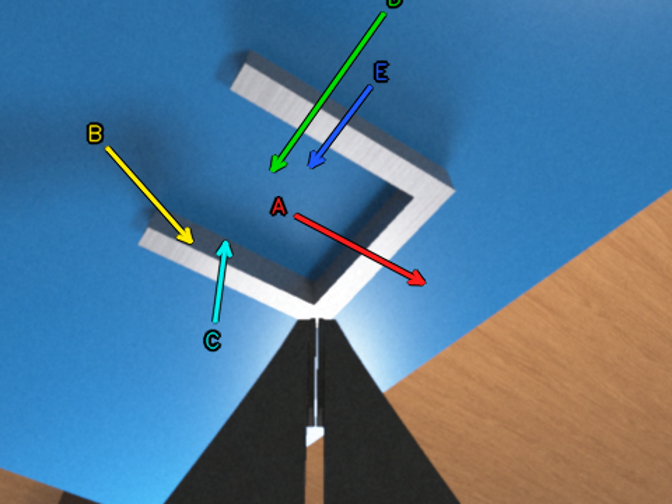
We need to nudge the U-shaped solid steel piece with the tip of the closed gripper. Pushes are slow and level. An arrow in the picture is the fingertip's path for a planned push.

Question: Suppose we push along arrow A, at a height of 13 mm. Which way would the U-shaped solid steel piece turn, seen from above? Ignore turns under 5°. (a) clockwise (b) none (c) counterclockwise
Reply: b
